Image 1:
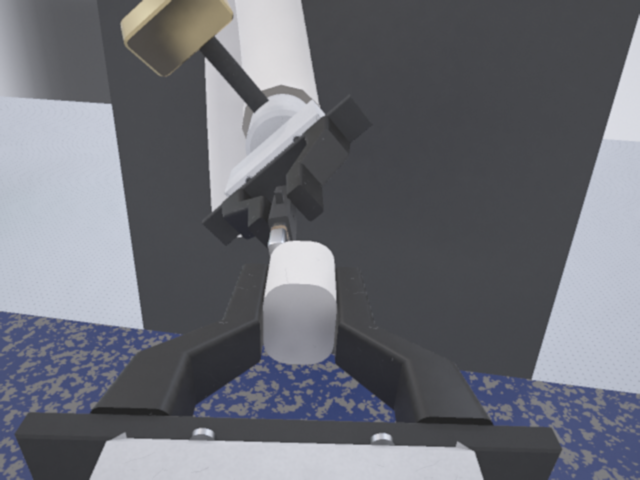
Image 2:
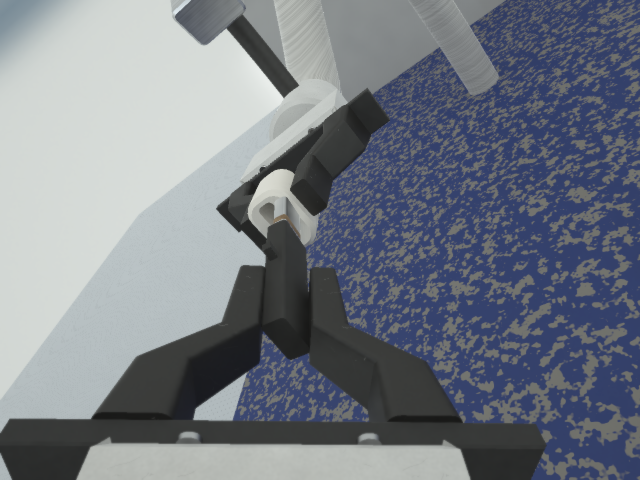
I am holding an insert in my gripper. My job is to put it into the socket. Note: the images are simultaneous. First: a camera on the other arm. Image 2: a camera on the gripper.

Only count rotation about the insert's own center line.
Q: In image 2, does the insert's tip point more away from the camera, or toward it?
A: Away

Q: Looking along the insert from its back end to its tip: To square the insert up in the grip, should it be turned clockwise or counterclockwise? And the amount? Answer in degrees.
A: Clockwise, 31°

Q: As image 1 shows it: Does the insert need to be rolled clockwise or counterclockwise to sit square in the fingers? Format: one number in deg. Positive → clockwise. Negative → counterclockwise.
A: -31

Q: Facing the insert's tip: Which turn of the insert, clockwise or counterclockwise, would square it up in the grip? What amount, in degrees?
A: Counterclockwise, 31°

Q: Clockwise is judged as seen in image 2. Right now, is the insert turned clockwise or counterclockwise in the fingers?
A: Counterclockwise
